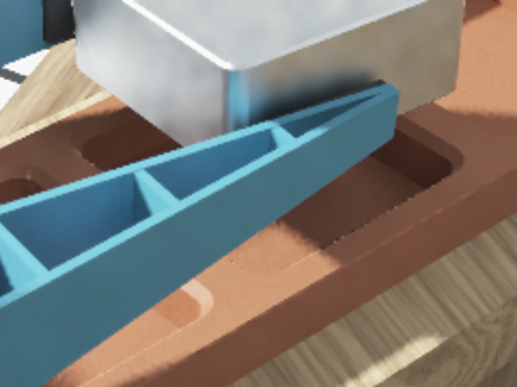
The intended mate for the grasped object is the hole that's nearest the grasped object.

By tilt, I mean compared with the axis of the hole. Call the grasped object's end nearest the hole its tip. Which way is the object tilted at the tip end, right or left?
Right
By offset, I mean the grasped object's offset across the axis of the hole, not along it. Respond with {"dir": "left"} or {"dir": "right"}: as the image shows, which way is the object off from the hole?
{"dir": "left"}
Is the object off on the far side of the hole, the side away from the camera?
Yes
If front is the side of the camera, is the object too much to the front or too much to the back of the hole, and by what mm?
Too much to the back, 1.6 mm.
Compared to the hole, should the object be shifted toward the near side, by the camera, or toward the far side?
Toward the near side, 1.6 mm.
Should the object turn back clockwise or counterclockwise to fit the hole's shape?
counterclockwise
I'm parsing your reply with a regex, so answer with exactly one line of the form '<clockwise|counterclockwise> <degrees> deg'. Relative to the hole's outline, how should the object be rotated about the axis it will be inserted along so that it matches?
counterclockwise 7 deg
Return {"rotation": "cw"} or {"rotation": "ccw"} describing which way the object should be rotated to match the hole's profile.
{"rotation": "ccw"}
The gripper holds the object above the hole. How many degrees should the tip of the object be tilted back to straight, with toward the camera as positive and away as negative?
-3°
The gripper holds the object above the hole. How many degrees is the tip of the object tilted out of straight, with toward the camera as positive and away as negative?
+3°
